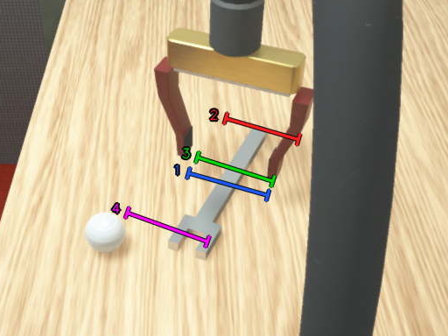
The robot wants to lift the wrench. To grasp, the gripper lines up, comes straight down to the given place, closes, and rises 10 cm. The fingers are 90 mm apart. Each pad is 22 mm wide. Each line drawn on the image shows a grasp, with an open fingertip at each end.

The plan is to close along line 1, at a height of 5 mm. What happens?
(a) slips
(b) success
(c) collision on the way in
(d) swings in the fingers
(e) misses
b
